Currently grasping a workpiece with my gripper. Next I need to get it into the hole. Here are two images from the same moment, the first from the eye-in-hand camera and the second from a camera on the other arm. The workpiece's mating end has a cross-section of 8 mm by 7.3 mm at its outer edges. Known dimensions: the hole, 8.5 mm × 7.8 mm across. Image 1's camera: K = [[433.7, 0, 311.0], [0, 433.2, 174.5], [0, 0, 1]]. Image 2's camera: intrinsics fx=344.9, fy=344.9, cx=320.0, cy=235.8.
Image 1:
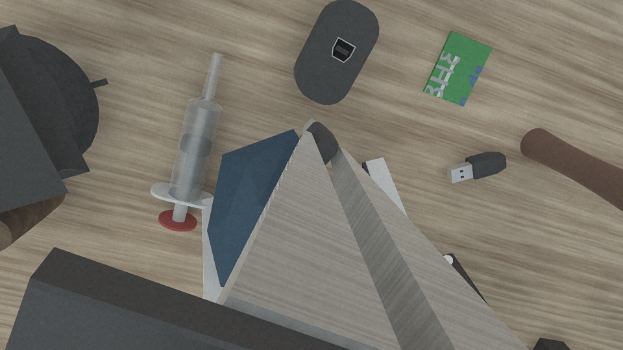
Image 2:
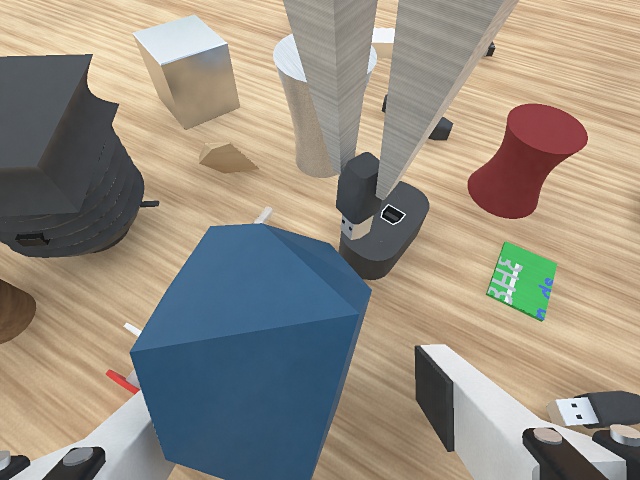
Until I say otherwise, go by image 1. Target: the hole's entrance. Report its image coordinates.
[342, 50]
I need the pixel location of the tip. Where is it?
[312, 129]
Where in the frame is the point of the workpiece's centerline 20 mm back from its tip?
[318, 144]
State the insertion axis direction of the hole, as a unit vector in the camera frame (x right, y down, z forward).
[-0.11, -0.37, 0.92]
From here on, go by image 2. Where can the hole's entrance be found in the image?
[392, 215]
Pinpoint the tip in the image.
[353, 229]
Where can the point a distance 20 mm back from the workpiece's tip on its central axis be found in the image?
[360, 190]
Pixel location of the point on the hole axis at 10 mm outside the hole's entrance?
[396, 200]
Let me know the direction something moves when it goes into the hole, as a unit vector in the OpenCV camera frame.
[-0.02, 0.55, 0.83]
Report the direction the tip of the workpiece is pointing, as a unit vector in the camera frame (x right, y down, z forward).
[-0.03, 0.55, 0.83]
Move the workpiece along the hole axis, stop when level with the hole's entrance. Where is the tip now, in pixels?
[347, 265]
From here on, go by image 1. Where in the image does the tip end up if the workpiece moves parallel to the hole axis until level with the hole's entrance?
[306, 114]
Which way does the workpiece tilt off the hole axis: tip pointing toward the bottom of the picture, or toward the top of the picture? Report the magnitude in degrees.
0 deg
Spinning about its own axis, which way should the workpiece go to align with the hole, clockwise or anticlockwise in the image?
It should go anticlockwise.
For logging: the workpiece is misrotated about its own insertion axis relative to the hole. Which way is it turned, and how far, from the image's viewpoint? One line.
clockwise 14 degrees
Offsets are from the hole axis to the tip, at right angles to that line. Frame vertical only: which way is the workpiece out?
Toward the bottom
